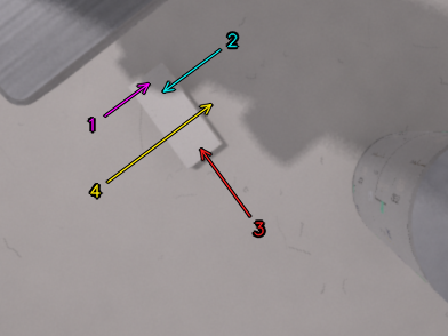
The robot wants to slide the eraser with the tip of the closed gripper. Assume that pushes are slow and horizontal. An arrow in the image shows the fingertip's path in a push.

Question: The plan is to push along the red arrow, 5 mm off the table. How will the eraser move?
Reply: It slides along with almost no turn.
